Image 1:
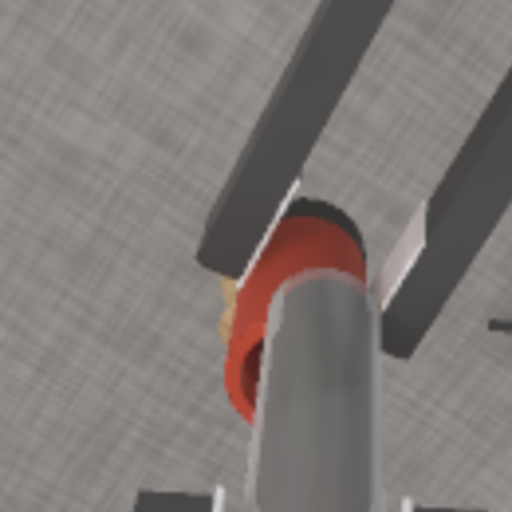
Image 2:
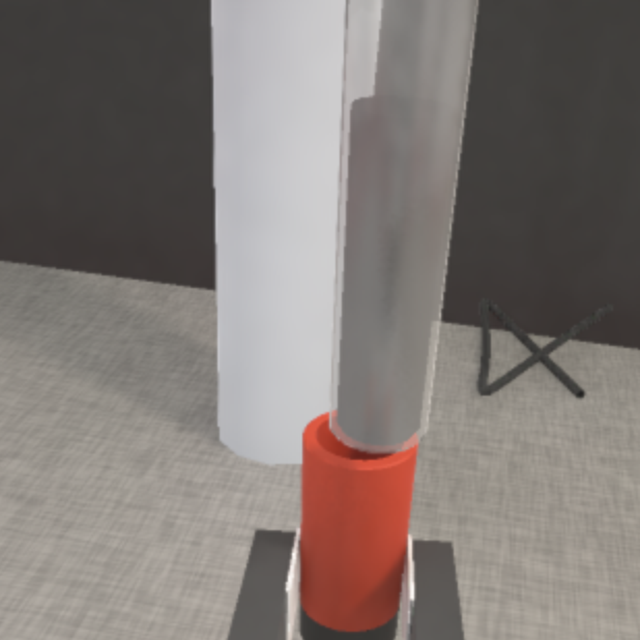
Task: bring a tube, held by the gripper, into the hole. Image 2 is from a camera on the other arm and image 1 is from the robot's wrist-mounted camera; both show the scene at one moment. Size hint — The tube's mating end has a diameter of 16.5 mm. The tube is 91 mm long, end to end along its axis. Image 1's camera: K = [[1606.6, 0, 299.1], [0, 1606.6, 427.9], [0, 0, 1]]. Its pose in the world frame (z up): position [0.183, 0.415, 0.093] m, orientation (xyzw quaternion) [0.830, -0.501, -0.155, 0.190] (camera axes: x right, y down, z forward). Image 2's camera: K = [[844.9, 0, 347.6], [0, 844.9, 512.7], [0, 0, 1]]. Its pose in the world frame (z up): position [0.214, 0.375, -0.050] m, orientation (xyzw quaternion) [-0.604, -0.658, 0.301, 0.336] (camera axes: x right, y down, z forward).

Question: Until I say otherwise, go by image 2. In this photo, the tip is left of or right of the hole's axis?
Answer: Right

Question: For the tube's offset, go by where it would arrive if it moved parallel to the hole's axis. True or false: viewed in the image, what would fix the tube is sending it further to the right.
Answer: False

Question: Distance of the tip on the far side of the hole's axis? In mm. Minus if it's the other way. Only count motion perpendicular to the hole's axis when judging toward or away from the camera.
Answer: -16.5

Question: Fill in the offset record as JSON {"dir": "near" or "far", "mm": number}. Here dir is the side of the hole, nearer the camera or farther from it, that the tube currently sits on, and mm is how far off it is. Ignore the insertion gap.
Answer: {"dir": "near", "mm": 16.5}
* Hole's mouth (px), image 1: (294, 378)
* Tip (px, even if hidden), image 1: (324, 317)
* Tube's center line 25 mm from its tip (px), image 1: (319, 396)
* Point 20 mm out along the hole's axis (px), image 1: (288, 440)
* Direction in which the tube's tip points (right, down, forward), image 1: [0.04, -0.48, 0.88]
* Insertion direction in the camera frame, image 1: [0.04, -0.48, 0.88]
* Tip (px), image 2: (377, 429)
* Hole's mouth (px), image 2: (360, 435)
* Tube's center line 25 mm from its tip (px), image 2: (389, 287)
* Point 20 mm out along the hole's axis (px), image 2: (366, 339)
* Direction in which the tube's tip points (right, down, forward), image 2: [-0.05, 0.80, 0.60]
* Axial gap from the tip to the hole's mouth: 11.4 mm
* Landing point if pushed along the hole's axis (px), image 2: (373, 485)
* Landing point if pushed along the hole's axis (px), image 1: (326, 285)

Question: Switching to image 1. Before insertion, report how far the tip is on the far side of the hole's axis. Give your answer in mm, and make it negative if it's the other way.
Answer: -16.3
